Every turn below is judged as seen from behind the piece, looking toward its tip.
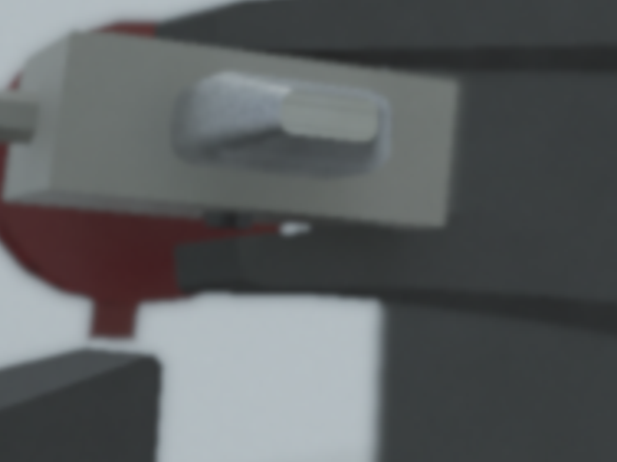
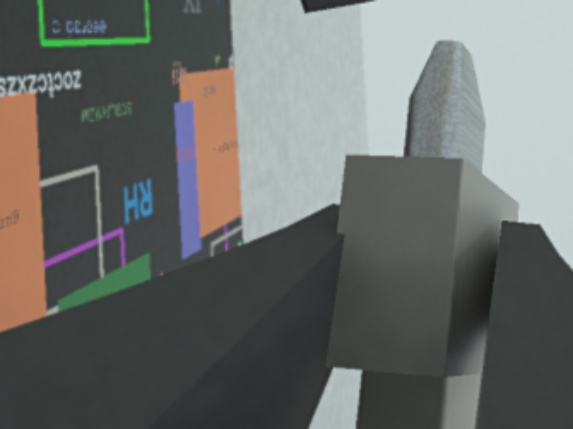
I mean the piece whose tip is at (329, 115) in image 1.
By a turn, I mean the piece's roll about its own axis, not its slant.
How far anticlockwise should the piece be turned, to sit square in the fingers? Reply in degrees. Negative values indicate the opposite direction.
-11
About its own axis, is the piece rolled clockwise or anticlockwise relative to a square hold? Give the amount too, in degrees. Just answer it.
11° anticlockwise
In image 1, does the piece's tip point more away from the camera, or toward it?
Toward
